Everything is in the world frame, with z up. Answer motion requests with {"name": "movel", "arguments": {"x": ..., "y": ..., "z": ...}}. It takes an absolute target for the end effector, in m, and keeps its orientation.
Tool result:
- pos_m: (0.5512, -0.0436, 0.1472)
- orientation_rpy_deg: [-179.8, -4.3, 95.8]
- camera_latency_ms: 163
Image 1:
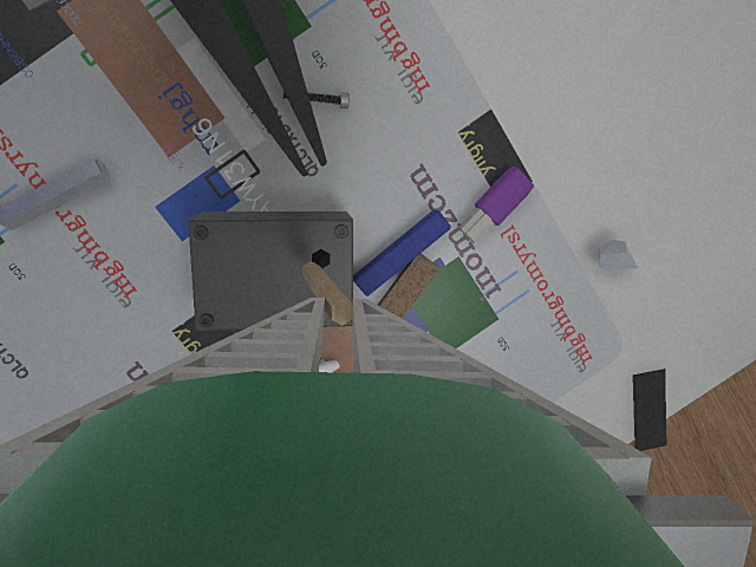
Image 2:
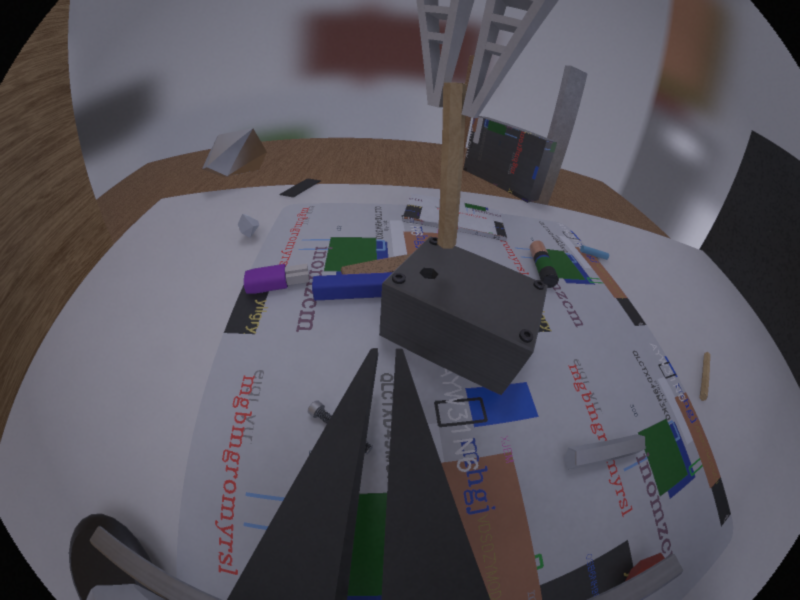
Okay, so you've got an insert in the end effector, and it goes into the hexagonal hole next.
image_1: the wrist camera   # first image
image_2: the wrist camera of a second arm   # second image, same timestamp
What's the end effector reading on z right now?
0.1472 m
